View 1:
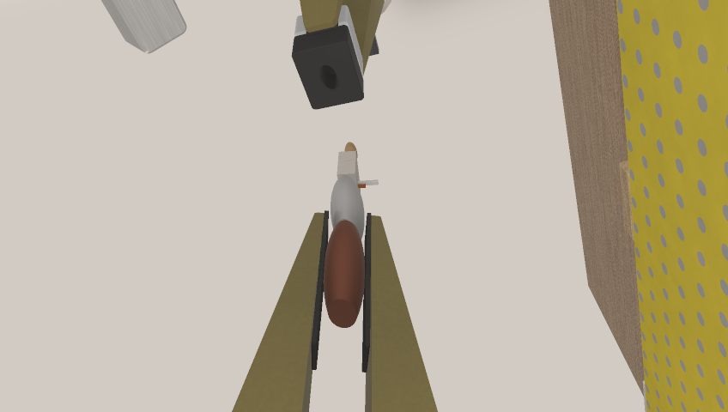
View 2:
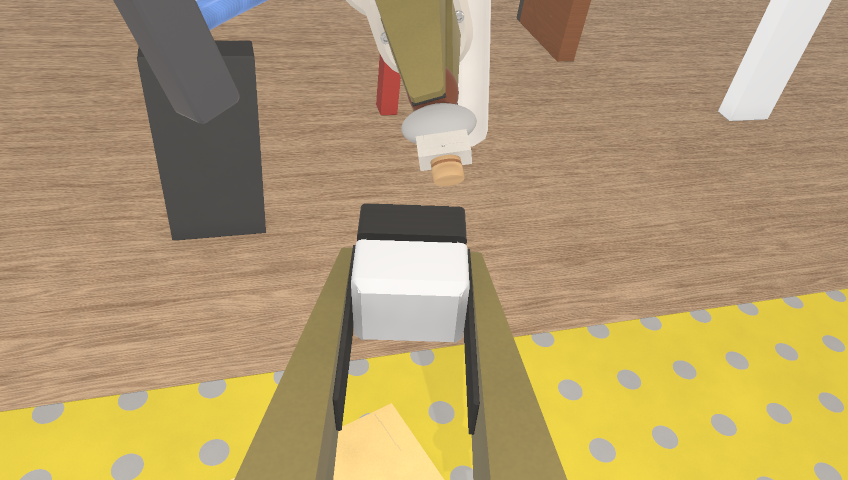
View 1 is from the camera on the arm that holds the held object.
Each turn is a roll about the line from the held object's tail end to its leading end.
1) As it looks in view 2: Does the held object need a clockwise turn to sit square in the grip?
no
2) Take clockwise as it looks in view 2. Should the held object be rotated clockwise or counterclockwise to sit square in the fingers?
counterclockwise
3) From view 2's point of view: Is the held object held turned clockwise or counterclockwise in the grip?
clockwise
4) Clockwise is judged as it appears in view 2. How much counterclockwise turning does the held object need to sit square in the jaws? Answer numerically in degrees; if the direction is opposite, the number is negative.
8
